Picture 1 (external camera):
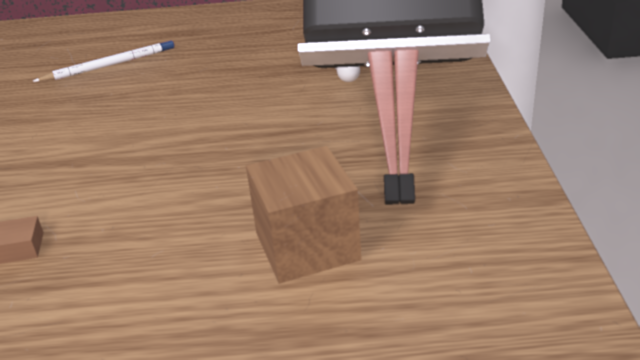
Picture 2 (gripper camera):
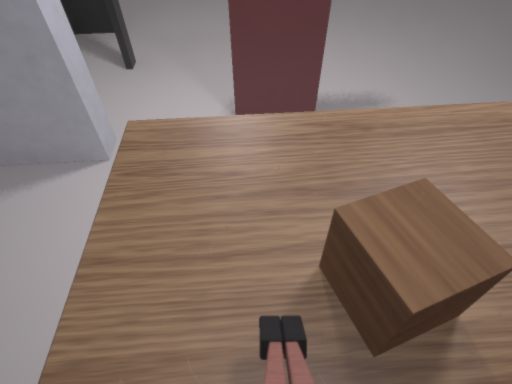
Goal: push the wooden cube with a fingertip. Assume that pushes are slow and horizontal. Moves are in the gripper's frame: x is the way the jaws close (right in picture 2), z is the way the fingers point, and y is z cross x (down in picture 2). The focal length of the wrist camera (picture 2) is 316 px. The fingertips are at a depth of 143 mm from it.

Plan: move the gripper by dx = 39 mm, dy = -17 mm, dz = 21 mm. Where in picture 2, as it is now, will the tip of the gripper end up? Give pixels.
(354, 269)

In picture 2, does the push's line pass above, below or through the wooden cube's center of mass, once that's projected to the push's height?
Above it

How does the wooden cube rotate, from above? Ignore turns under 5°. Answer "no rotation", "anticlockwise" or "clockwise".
clockwise
